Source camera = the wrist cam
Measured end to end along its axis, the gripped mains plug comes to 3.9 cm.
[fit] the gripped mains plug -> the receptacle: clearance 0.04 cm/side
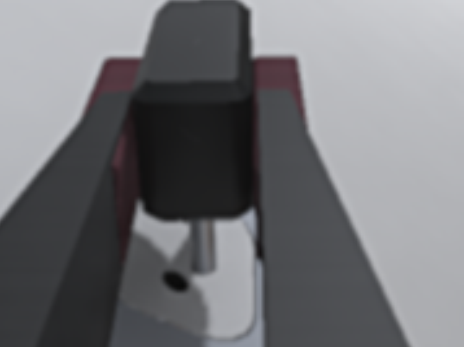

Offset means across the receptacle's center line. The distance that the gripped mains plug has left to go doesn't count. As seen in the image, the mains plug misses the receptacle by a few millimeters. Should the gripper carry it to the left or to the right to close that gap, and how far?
To the left, 3.0 mm
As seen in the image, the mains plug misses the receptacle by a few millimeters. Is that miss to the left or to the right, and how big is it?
To the right, 3.0 mm
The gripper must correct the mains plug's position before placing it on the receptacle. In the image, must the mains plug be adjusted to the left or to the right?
To the left
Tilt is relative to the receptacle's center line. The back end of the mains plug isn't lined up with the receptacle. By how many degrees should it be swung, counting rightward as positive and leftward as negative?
+28.4°
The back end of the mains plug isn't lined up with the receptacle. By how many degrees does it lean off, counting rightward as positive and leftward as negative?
-28.4°
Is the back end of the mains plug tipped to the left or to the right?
left
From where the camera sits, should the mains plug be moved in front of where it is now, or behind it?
in front
